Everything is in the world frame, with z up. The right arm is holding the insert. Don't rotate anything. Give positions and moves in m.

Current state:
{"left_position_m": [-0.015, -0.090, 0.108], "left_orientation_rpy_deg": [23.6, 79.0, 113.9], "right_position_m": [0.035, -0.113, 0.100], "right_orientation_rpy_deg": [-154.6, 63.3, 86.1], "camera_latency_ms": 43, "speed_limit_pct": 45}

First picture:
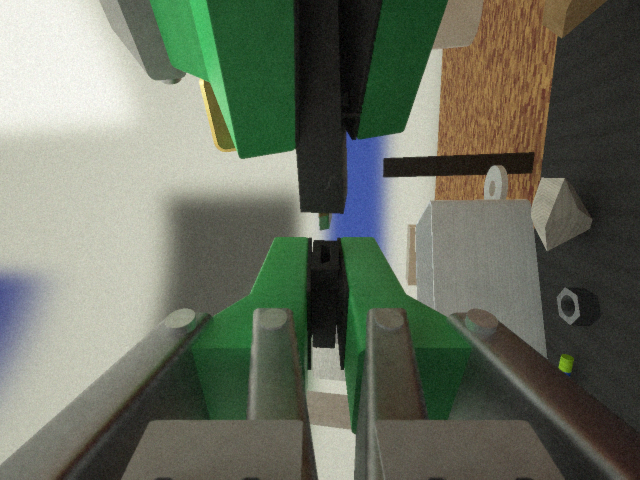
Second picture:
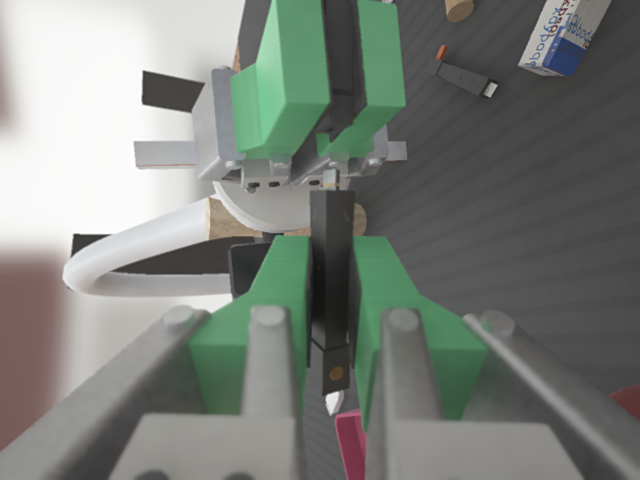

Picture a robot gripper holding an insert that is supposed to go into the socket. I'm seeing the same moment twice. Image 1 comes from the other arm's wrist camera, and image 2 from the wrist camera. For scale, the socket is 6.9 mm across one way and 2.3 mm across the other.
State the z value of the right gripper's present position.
0.100 m
